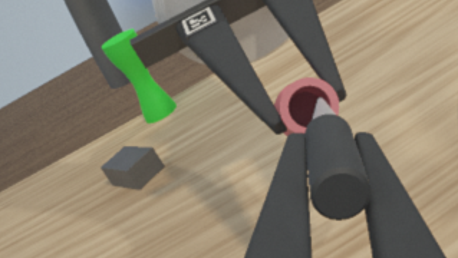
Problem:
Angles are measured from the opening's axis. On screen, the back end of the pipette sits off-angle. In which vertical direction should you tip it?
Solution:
Up
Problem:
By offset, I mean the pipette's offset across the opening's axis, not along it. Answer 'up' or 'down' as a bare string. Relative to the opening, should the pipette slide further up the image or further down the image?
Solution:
down
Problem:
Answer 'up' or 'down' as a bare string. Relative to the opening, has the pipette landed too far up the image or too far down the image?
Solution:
up
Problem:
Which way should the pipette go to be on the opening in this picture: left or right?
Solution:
left
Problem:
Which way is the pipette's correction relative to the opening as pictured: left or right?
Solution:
Left
